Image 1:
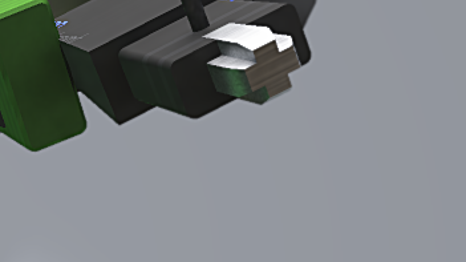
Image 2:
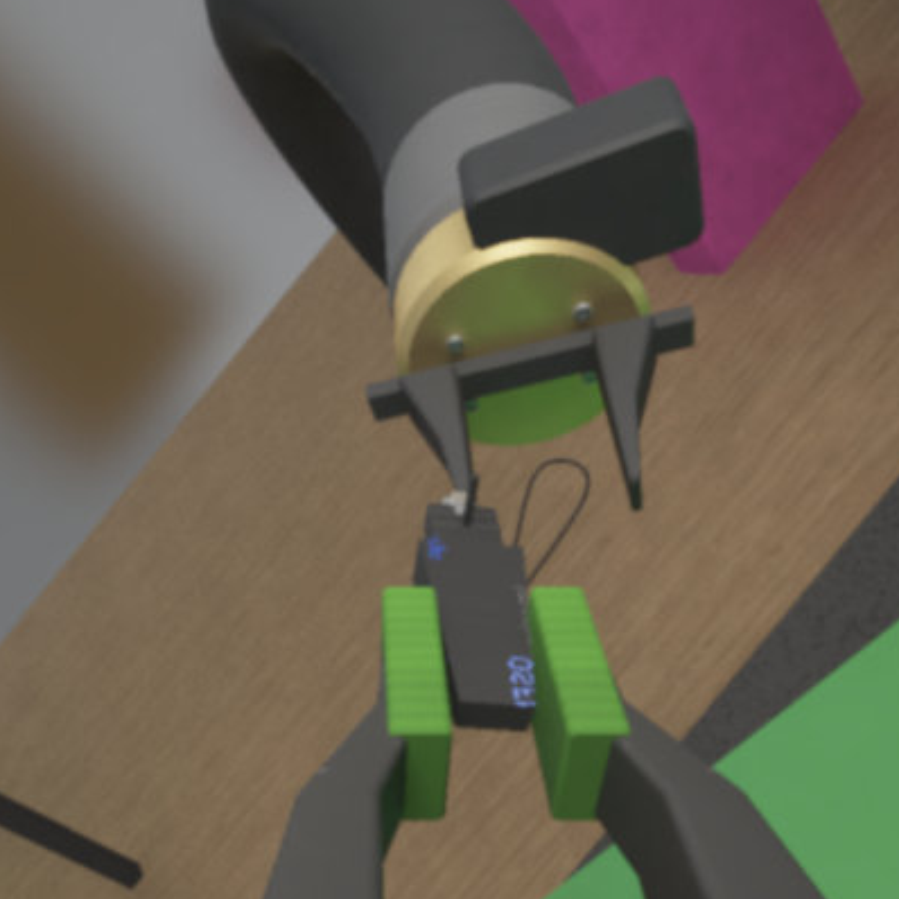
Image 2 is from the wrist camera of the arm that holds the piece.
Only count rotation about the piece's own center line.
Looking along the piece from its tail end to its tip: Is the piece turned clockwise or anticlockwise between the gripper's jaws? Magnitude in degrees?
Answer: Clockwise, 5 degrees

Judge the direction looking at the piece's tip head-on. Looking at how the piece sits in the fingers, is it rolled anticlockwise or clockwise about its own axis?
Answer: Anticlockwise

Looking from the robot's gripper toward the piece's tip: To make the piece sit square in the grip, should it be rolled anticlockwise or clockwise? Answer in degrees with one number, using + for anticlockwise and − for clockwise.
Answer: 5
